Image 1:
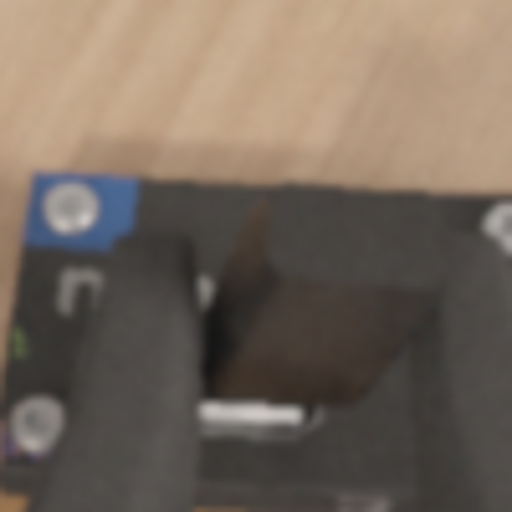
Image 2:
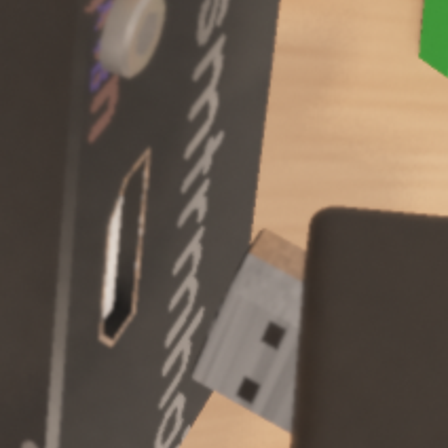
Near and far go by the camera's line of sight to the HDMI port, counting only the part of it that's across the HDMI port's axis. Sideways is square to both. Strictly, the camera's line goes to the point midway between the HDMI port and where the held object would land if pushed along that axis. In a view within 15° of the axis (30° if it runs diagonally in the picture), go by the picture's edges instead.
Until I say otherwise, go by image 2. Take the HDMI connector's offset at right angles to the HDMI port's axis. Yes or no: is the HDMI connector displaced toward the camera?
No
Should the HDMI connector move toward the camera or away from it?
toward
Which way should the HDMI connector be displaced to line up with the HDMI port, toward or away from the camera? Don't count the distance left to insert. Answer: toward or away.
toward
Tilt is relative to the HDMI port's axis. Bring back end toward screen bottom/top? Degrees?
Toward screen top, 9°
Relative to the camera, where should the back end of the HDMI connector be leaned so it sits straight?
Toward the camera
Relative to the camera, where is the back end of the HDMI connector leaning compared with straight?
Away from the camera
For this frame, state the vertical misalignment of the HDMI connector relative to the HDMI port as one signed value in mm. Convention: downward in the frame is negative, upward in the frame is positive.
-1 mm
